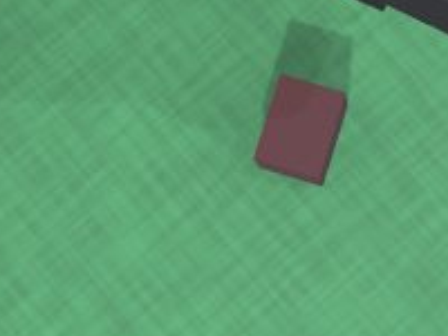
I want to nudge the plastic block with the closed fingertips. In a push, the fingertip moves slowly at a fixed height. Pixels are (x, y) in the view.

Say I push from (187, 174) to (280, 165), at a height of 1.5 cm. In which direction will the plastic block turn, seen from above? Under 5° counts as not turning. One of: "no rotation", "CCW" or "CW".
CCW
